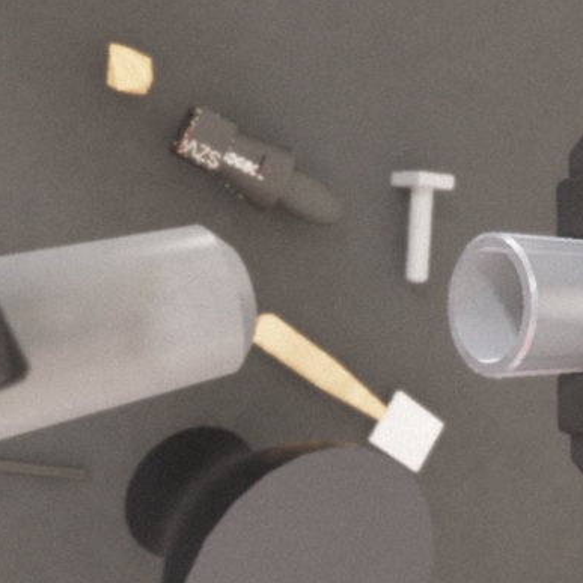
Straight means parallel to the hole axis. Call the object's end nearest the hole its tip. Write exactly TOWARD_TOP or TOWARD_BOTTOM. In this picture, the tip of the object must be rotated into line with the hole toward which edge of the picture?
TOWARD_BOTTOM

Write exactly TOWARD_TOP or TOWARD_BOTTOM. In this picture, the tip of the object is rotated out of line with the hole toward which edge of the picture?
TOWARD_TOP

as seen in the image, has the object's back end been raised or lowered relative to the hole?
it's been lowered.

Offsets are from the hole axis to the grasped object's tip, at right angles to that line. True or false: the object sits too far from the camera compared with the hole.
False

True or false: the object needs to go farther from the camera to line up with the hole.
True

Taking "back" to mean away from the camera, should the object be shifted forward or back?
back
